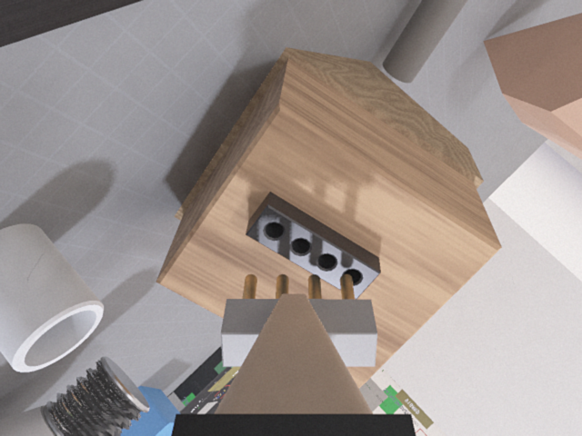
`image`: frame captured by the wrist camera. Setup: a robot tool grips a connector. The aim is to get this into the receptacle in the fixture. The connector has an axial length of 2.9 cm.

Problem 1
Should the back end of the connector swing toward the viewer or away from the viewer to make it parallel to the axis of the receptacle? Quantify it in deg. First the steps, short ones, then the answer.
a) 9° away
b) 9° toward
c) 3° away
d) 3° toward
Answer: If it were straight, the connector would be seen about 35° from end-on
It's seen about 32° from end-on
Its back end leans 35 - 32 = 3° toward the viewer, so its leading end points away from the viewer
So: c
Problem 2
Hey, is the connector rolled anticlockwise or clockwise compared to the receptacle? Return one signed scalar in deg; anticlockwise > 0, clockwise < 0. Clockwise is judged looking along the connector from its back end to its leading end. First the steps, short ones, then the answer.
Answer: Across its leading end, its midline runs from (245, 279) to (351, 279)
Matched to the receptacle, that would run from (253, 253) to (341, 303)
So it's rolled about 34° anticlockwise
So: 34
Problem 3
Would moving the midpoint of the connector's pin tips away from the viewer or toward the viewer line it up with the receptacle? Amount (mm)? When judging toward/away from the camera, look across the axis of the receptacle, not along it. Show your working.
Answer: Leading end at (298, 279), receptacle at (313, 254)
Gap along the axis ≈ 3.6 mm
Pushed straight in, it lands at (299, 271)
Its miss has a component of 17.5 px away from the viewer
Scale that way ≈ 3.25 px/mm
Offset = 17.5 / 3.25 = 5.4 mm
So: Toward, 5.4 mm
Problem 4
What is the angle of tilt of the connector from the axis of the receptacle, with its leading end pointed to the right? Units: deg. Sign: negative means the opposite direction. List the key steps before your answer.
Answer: Leading end at (298, 279)
10 mm back along its center line: (298, 301)
If it were straight, that would be at (296, 303)
The difference has a component of 1.8 px to the right
At about 4.18 px/mm, that's 1.8 / 4.18 = 0.4 mm
Its back end leans asin(0.4 / 10) = 2° that way, so its leading end points to the left
So: -2
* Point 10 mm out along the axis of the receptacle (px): (313, 277)
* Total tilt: 4°
